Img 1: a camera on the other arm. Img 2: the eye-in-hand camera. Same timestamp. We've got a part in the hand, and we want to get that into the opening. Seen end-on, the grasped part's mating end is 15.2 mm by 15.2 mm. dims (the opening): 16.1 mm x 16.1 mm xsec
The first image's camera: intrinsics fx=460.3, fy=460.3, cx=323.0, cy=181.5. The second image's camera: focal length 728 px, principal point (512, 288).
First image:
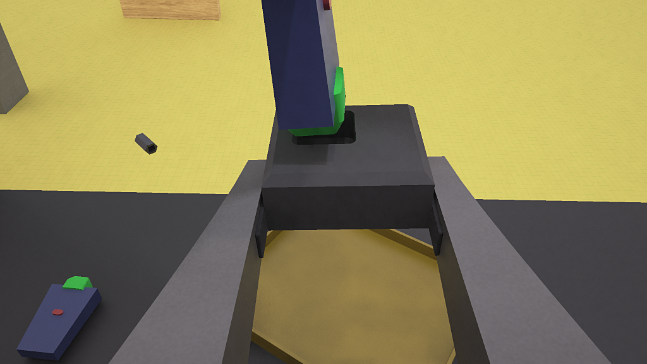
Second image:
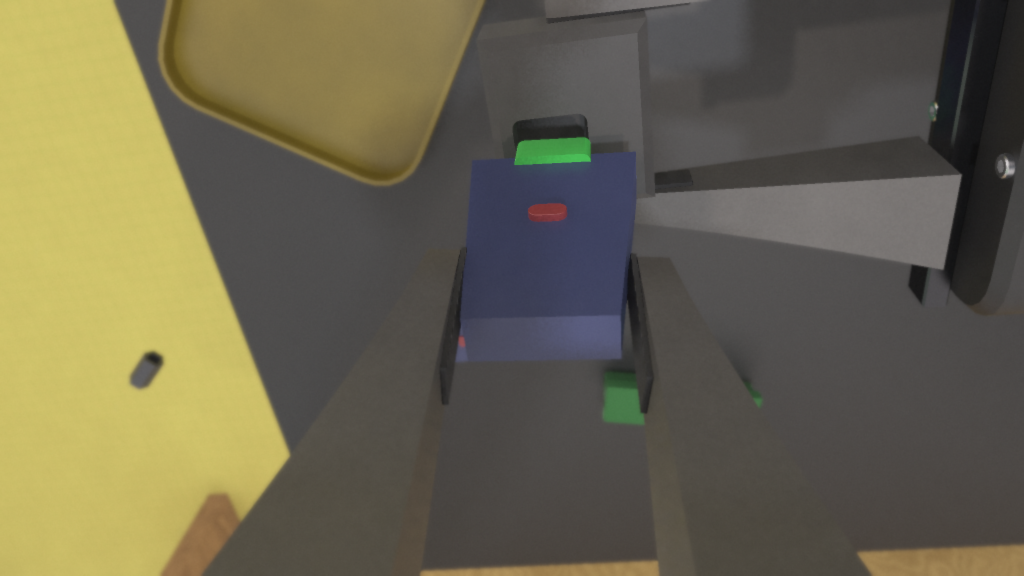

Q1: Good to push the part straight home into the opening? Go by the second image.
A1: Not yet. Tilt the part's rear end 5° closer to the camera, pivoting on its leading end. Twist it 3° counterclockwise, as seen from its rear end. Move the part 1.0 mm left and 1.7 mm closer to the camera. Then guide it straight in.

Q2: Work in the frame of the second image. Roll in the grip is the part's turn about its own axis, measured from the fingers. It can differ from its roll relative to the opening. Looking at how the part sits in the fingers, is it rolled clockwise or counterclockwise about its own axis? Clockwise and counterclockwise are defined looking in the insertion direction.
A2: counterclockwise
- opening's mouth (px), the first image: (324, 126)
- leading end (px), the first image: (316, 124)
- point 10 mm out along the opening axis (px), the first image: (322, 92)
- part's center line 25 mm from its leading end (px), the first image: (303, 27)
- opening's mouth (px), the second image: (552, 152)
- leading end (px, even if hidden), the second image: (556, 162)
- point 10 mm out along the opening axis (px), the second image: (551, 171)
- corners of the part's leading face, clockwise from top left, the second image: (529, 140), (580, 138), (582, 183), (533, 186)
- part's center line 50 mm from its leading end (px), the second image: (544, 304)
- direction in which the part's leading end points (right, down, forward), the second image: [0.09, -0.60, 0.80]
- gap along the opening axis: 1.3 mm
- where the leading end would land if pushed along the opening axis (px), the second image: (556, 160)
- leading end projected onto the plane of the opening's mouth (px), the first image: (316, 128)
